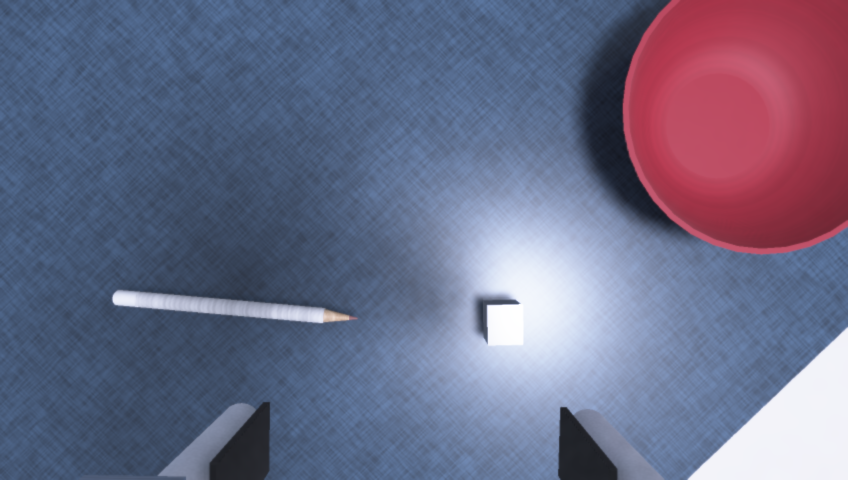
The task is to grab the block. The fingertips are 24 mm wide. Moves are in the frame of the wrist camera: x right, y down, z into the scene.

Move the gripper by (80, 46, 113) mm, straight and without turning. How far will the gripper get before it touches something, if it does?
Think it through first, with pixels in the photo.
Path of the gripper's tip: (414, 438) to (554, 431)
Height above the table: 129 mm to 18 mm
Nothing is in the way.
Answer: All the way

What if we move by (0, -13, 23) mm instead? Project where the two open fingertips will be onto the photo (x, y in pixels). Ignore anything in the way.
(290, 377) and (541, 382)

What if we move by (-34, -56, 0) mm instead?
(169, 271) and (458, 277)

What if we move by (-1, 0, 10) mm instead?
(276, 424) and (547, 428)

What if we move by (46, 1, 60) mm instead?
(411, 383) and (618, 387)

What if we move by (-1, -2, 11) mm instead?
(279, 416) and (547, 421)

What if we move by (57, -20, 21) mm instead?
(435, 361) and (688, 366)

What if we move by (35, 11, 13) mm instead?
(378, 451) and (644, 455)

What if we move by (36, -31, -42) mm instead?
(358, 383) and (753, 390)
